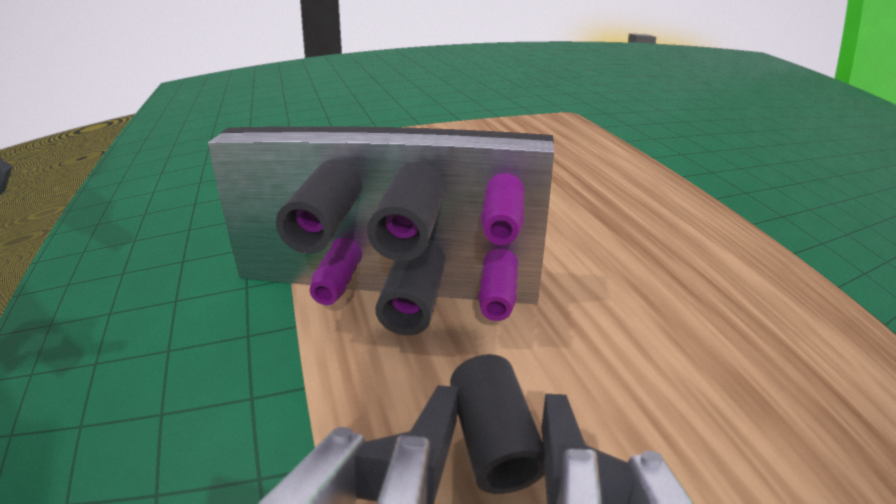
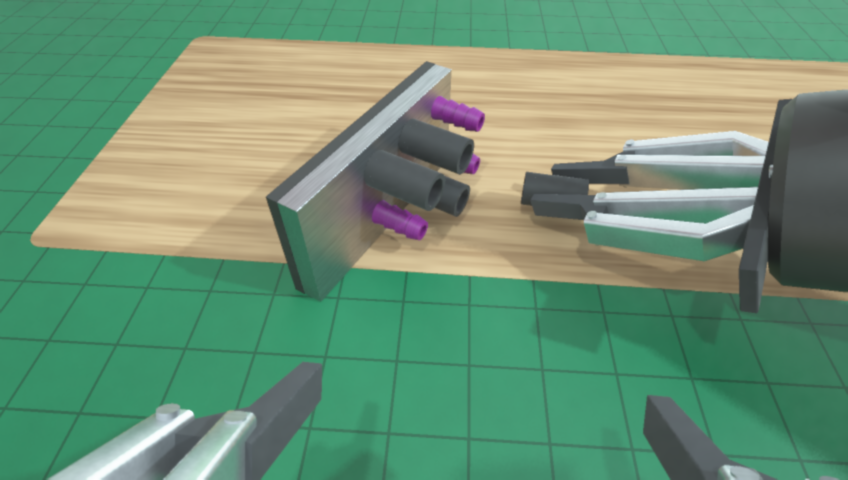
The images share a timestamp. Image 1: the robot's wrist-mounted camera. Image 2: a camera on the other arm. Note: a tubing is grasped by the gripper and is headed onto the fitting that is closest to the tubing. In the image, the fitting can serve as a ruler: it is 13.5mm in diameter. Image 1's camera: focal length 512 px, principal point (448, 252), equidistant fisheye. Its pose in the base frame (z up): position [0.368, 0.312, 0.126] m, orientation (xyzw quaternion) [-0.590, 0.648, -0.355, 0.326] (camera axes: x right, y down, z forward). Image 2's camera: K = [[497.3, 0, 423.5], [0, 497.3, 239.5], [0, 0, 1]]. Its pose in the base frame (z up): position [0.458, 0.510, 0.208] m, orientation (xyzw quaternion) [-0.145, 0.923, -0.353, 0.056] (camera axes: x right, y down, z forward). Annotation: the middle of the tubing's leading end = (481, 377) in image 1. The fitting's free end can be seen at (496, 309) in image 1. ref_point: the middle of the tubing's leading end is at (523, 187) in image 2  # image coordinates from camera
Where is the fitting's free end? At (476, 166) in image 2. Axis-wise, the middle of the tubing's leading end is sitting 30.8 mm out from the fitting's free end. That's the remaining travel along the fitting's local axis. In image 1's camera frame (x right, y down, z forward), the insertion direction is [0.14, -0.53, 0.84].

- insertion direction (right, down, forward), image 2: [-0.86, -0.38, 0.34]
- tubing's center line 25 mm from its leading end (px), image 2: (568, 194)
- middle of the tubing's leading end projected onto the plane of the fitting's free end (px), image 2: (474, 169)
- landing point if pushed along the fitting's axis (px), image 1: (489, 311)
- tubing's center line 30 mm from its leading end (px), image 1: (508, 459)
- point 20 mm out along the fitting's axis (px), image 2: (507, 177)
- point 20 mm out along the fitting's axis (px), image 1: (492, 349)

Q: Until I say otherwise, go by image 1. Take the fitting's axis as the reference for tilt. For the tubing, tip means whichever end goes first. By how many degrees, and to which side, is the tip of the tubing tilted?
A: 18° to the left

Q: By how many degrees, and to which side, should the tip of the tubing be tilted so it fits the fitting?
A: 18° to the right

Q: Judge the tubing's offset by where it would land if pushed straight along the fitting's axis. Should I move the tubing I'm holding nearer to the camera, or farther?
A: I should move it nearer.
